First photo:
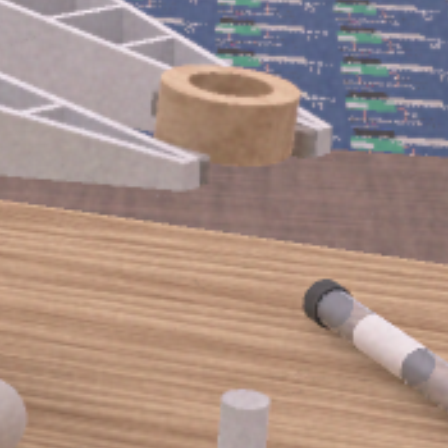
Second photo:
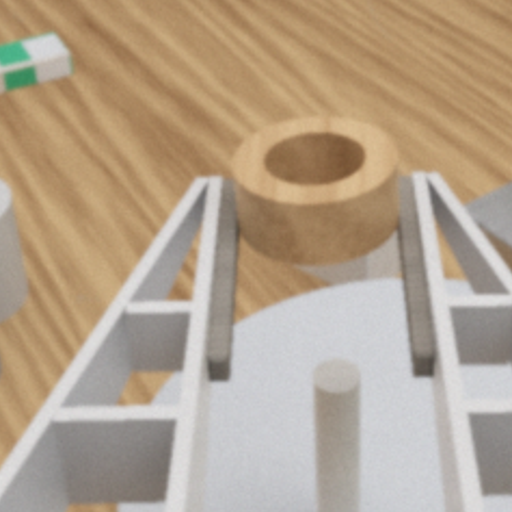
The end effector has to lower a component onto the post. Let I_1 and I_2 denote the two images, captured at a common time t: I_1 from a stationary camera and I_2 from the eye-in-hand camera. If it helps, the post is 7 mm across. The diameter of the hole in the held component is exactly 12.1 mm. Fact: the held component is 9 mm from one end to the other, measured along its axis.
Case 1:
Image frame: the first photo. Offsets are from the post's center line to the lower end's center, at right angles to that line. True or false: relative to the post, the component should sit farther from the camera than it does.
False
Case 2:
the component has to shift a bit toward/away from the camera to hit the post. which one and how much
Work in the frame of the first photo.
toward, 8.2 mm
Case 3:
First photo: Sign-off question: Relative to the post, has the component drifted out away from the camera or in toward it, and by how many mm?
Out away from the camera, 8.2 mm
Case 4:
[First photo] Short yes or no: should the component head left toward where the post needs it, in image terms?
No
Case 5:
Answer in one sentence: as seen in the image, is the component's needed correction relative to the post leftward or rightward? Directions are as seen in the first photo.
Its needed correction is rightward.
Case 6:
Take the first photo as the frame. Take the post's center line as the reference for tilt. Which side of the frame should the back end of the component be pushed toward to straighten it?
Left
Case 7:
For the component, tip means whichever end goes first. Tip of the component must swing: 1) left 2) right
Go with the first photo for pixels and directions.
2
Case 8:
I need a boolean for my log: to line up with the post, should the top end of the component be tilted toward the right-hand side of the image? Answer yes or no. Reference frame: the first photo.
no
